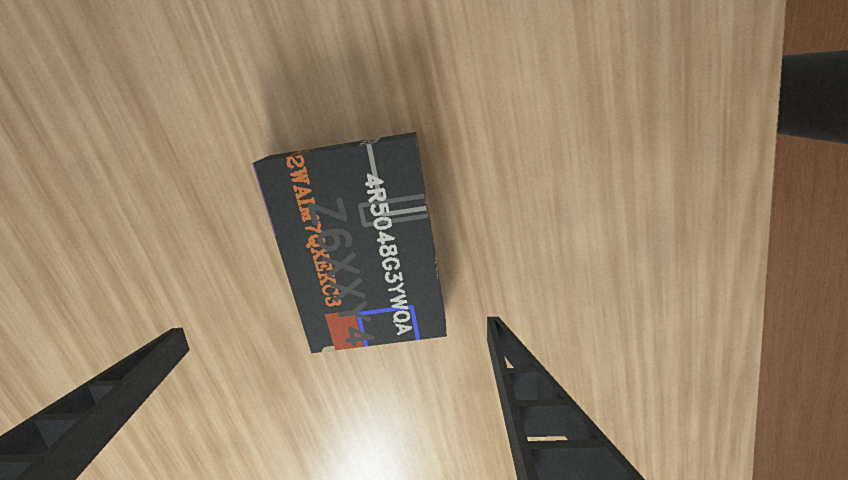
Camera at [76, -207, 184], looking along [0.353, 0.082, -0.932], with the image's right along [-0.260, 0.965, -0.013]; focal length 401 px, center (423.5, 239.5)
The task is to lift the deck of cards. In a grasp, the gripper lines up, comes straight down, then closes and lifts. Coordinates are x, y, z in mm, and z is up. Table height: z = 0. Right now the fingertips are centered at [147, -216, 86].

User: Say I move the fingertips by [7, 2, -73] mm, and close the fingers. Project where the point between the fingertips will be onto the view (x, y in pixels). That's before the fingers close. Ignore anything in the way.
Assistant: [371, 256]

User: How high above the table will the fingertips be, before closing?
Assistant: 13 mm

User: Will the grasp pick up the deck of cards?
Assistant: Yes
